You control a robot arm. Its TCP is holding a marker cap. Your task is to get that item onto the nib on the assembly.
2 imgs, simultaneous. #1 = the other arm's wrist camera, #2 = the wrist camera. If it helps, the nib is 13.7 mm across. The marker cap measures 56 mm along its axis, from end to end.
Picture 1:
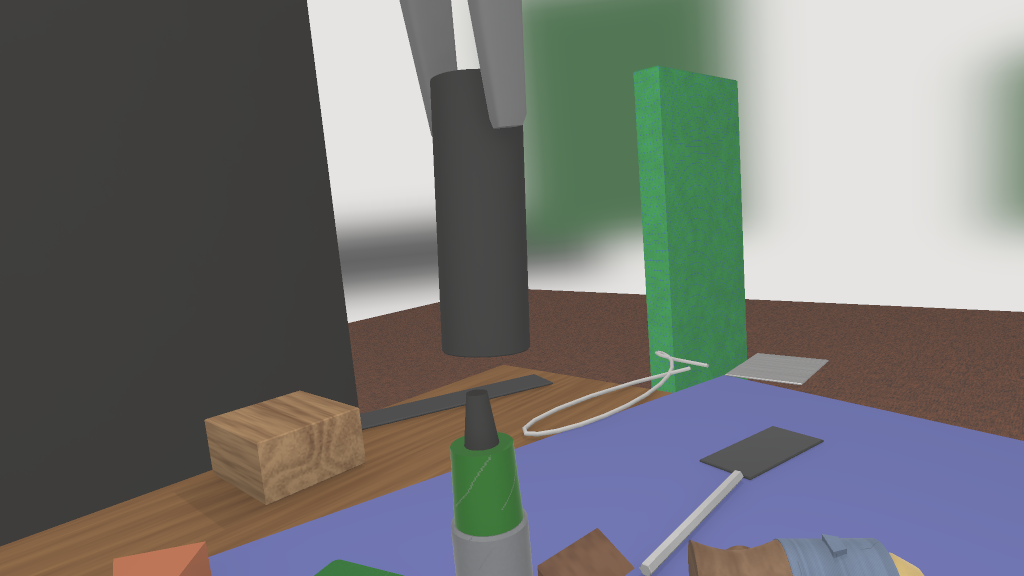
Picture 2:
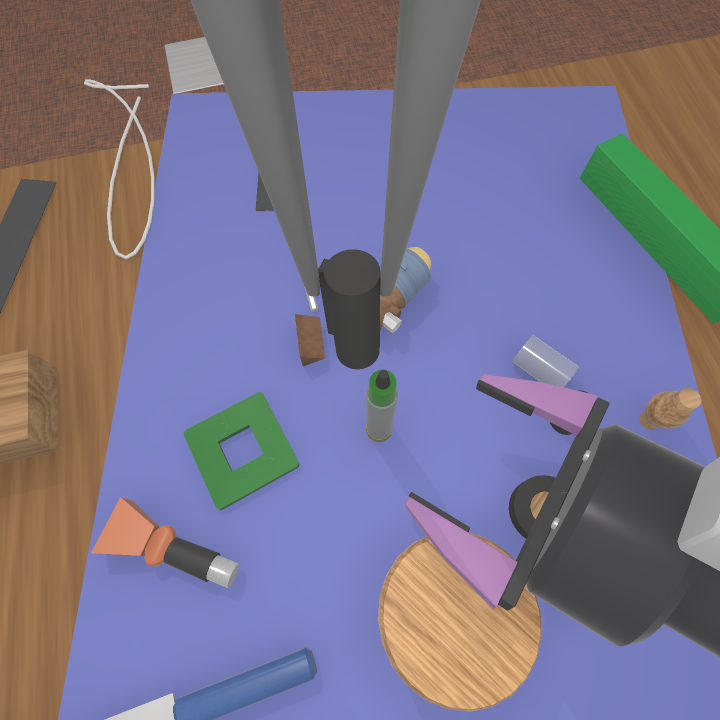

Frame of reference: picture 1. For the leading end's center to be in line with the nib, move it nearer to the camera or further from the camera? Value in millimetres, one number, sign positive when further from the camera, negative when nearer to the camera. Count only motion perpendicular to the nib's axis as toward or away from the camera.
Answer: -14.1
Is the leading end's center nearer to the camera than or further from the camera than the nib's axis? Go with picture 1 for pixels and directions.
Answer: further
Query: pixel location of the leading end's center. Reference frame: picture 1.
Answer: (486, 349)
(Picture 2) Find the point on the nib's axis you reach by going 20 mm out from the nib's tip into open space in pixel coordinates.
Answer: (385, 356)
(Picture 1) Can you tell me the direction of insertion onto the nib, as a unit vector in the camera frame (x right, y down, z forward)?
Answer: [0.09, 0.99, 0.14]
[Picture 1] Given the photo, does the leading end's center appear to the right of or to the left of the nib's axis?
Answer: right
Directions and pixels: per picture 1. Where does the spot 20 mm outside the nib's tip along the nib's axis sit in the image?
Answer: (466, 289)
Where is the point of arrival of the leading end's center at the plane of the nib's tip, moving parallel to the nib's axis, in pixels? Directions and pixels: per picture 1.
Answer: (488, 371)
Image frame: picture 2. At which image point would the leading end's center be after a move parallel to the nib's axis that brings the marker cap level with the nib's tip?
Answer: (358, 354)
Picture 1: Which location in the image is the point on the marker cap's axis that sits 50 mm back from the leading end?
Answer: (477, 110)
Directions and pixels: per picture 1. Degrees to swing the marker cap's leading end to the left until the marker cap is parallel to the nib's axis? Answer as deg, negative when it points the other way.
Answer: -3
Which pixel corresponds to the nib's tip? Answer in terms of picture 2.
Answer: (383, 374)
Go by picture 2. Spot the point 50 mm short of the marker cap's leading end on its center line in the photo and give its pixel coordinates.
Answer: (352, 282)
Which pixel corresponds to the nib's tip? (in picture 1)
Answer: (476, 392)
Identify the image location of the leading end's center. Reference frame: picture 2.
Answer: (357, 350)
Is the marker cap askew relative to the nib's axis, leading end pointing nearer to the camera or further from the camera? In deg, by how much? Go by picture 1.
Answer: nearer, 3°
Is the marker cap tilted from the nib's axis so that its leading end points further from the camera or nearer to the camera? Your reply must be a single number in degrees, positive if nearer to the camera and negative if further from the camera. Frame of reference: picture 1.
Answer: 3
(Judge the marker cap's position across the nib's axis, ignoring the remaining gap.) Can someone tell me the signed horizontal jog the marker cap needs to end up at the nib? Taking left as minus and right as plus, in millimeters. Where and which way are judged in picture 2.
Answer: +11.2 mm
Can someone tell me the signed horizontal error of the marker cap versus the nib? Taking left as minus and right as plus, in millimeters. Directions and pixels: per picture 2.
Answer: -11.2 mm
